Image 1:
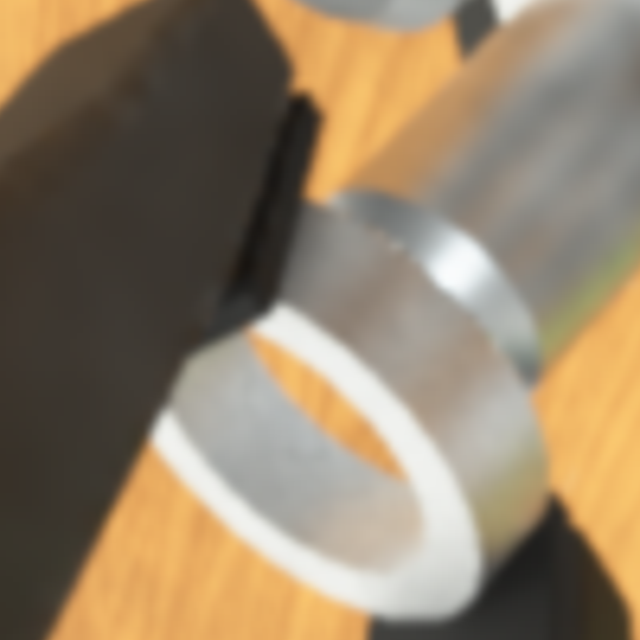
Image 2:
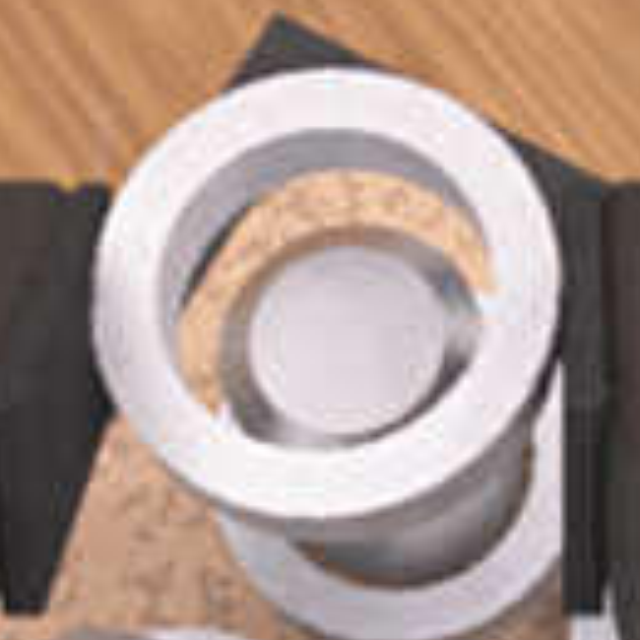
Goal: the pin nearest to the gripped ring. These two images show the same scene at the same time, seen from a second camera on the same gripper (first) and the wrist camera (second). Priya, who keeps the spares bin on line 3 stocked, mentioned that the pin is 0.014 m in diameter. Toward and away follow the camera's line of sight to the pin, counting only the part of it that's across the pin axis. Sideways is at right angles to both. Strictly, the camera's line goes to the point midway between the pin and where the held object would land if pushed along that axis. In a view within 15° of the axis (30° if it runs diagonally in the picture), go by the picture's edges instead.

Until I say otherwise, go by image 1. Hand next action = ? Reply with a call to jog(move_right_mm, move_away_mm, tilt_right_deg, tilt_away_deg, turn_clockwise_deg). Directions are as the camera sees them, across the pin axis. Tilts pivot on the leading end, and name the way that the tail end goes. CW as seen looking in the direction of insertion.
jog(0.0, 0.3, 0, 0, 0)
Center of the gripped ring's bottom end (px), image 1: (364, 365)
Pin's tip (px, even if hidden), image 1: (402, 326)
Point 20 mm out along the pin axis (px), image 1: (134, 608)
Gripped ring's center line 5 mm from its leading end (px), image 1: (300, 433)
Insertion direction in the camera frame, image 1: [0.57, -0.64, 0.52]
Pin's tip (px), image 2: (347, 339)
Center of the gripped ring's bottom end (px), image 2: (340, 324)
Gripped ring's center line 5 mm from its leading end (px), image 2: (326, 293)
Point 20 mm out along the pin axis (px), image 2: (286, 201)
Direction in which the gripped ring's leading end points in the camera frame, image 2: [0.06, 0.33, 0.94]
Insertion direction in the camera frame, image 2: [0.05, 0.33, 0.94]
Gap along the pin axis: 3 mm
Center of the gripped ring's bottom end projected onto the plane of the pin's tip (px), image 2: (349, 343)
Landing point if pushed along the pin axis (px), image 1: (403, 324)

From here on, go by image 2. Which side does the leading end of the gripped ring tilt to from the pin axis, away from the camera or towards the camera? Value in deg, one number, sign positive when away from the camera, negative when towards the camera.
0.3
